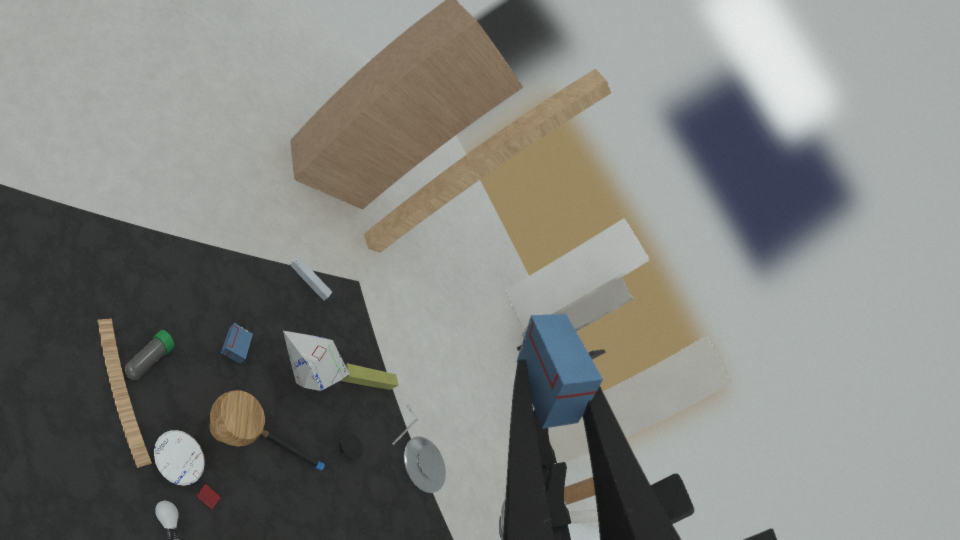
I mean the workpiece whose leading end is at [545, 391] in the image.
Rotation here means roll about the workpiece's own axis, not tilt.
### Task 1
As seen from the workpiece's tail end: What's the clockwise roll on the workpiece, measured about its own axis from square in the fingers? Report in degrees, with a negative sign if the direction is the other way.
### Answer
-12
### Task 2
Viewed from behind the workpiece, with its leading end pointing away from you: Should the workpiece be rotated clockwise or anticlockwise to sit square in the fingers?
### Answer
Clockwise
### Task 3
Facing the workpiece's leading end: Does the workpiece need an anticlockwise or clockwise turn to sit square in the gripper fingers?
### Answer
Anticlockwise
